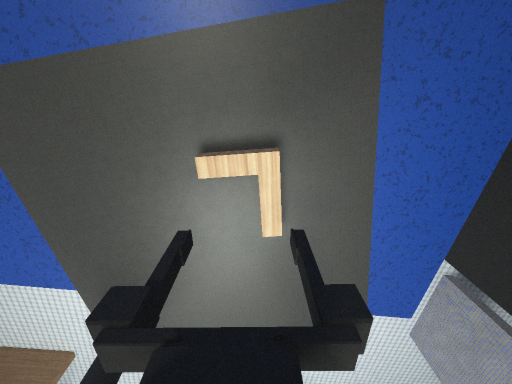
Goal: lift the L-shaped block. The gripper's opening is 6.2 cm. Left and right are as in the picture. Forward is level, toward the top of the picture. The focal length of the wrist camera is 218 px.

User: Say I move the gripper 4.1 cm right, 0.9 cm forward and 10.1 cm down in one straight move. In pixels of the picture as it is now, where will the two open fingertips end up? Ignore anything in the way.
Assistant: (256, 173) and (315, 173)

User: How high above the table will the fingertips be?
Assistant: 2.8 cm

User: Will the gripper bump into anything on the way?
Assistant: No

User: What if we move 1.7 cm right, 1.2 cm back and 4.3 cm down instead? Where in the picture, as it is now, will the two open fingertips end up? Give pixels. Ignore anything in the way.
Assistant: (227, 219) and (301, 219)

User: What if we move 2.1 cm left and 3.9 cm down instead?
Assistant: (179, 209) and (256, 208)
